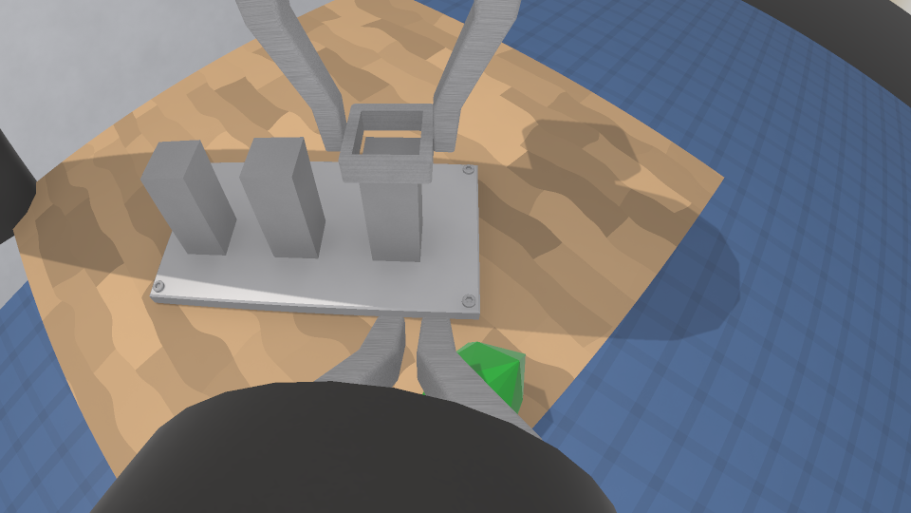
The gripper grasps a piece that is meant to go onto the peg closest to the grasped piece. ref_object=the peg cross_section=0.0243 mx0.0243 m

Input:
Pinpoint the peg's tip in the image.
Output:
[390, 156]

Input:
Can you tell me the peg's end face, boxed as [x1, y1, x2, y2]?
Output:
[358, 136, 421, 178]

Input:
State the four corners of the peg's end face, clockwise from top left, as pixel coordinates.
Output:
[365, 136], [421, 137], [417, 178], [358, 177]

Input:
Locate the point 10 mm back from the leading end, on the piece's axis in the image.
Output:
[388, 134]

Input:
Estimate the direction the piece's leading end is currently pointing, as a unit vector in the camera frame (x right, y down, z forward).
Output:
[-0.02, 0.55, 0.84]

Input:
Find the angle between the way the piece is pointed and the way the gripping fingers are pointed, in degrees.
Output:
0°

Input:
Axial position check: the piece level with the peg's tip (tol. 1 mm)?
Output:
Yes

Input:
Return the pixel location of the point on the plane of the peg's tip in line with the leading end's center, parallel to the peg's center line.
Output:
[390, 152]

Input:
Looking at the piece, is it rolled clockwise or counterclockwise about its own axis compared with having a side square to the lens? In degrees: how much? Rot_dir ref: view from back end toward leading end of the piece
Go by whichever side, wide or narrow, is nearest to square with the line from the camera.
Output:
Clockwise, 10°

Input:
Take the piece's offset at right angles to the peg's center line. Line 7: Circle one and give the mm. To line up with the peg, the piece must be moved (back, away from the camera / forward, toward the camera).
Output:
Forward, toward the camera, 2.7 mm

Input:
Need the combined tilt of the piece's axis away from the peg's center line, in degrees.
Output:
1°
